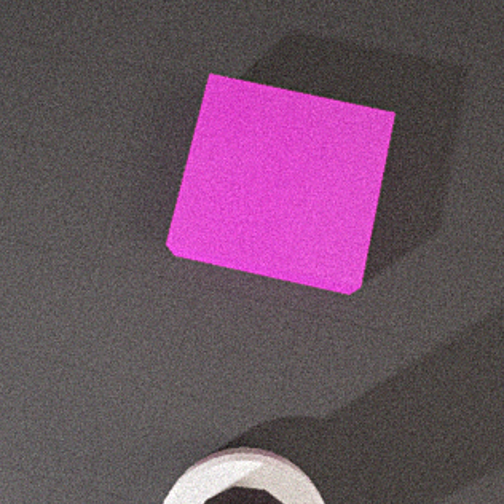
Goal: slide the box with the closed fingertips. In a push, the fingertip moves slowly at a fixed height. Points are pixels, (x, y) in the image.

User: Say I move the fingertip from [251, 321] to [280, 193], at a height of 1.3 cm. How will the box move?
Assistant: It slides along with almost no turn.

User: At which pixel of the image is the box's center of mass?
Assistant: [281, 186]

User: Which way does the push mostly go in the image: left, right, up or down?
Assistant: up
